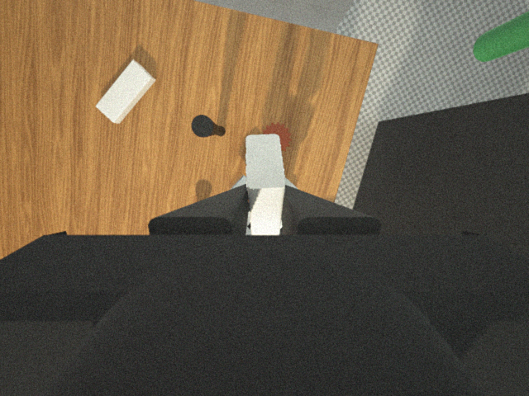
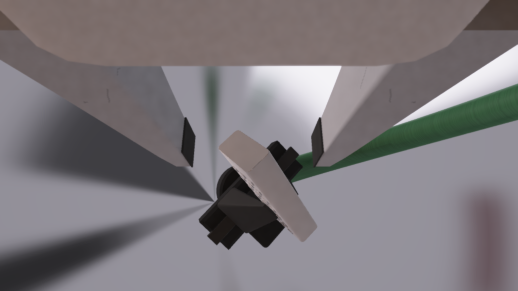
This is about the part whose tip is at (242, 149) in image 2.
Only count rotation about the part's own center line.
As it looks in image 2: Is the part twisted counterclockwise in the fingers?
no
